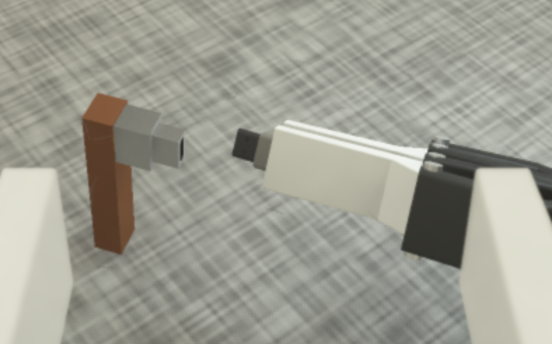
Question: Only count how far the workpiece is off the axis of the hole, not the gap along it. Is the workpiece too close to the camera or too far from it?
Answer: Too close
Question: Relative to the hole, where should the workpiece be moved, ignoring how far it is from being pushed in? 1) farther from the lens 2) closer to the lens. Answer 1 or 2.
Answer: 1
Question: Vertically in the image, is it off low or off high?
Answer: High
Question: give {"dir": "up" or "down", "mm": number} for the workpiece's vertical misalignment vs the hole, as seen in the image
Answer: {"dir": "up", "mm": 5.9}
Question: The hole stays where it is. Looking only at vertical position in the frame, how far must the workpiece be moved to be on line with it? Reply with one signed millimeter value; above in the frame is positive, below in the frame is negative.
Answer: -5.9 mm
